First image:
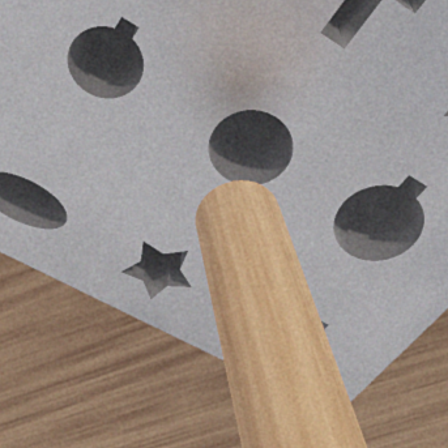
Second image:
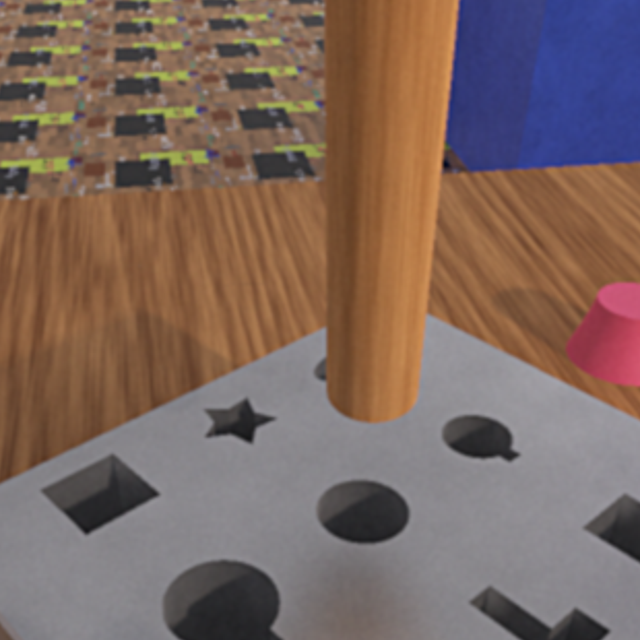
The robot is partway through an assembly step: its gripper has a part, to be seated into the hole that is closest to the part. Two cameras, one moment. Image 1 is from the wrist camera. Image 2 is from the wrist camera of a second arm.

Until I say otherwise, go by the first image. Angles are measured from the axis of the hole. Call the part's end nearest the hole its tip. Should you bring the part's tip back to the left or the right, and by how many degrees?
The right, 8°
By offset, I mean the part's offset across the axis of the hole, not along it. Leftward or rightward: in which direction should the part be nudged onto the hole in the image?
Rightward
